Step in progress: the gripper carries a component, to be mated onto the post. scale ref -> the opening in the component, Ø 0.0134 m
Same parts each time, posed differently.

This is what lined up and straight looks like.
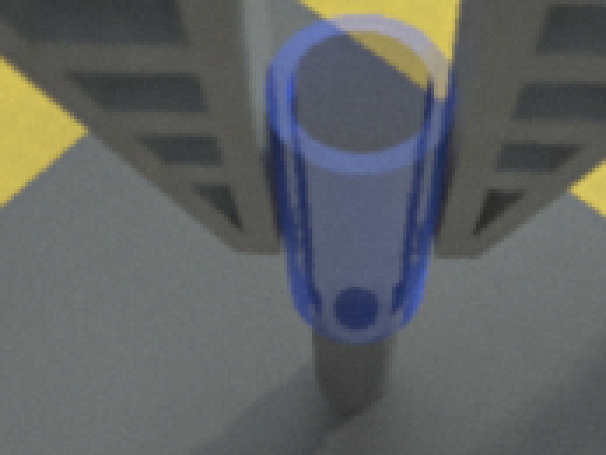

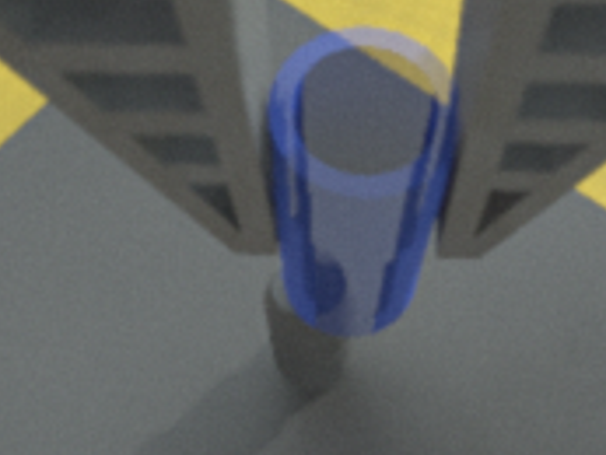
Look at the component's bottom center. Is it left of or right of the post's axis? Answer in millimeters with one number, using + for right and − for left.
5
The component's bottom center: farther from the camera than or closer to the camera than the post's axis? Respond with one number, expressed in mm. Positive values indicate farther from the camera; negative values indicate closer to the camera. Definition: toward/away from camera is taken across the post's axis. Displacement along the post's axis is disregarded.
0
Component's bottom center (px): [349, 273]
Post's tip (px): [308, 282]
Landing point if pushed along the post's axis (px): [349, 282]

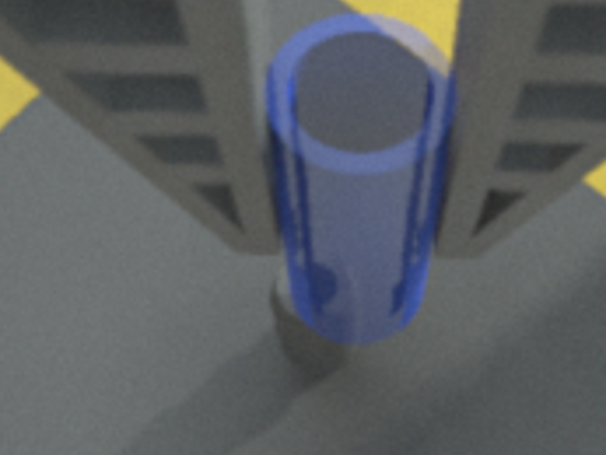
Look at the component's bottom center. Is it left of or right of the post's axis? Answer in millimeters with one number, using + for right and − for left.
6
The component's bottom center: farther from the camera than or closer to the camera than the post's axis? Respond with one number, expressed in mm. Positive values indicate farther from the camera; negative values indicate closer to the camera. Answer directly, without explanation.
-2
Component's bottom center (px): [356, 281]
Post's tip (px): [314, 284]
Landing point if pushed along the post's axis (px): [356, 296]
